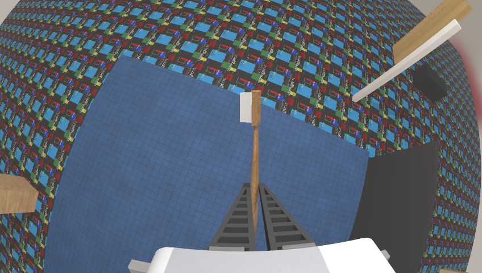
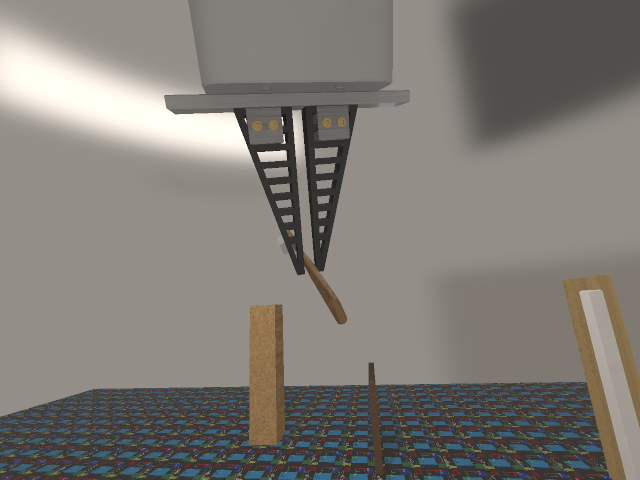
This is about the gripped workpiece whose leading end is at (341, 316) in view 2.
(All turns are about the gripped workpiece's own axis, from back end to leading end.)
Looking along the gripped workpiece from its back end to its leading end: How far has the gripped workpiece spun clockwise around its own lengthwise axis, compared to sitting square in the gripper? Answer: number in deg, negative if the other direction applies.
19

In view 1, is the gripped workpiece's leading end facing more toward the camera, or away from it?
Away

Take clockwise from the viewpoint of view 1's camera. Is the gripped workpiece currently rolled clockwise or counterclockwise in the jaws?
Clockwise

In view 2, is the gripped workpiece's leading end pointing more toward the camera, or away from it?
Toward

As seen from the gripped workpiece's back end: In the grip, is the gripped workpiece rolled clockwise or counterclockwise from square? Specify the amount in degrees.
19° clockwise

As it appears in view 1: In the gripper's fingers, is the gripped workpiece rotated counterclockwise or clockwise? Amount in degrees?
19° clockwise
